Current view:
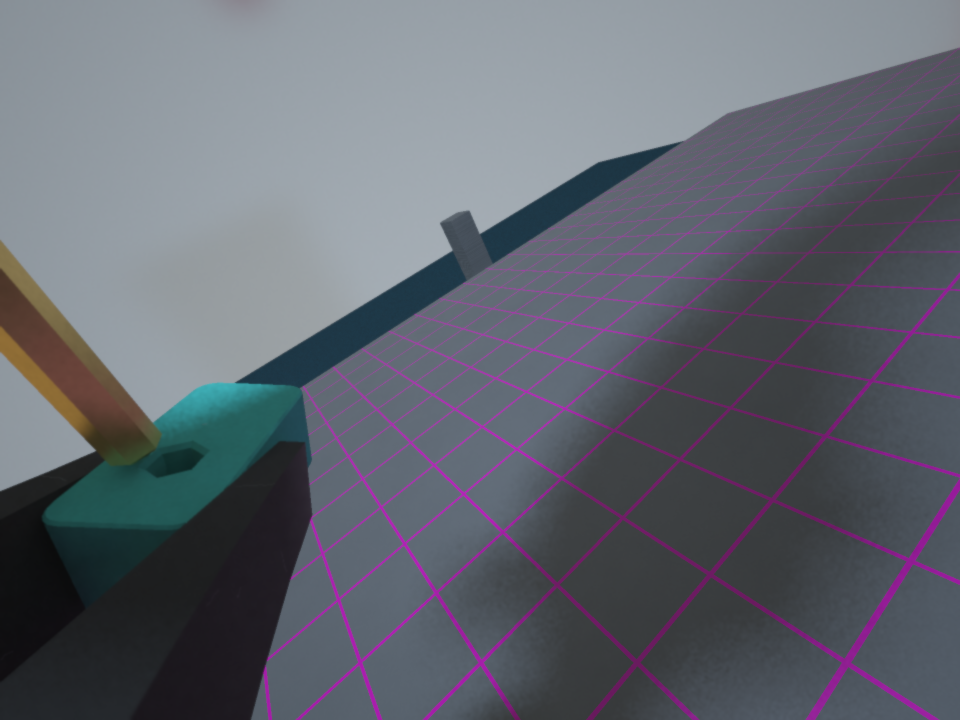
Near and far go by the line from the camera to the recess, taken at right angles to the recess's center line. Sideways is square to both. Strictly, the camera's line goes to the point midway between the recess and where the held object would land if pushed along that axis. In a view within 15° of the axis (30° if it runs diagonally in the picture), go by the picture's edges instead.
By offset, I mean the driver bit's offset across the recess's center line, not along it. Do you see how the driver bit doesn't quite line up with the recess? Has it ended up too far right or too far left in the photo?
It's ended up too far left.
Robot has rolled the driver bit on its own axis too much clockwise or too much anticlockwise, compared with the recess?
anticlockwise
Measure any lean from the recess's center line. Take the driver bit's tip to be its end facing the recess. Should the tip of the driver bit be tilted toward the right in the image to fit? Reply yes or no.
no
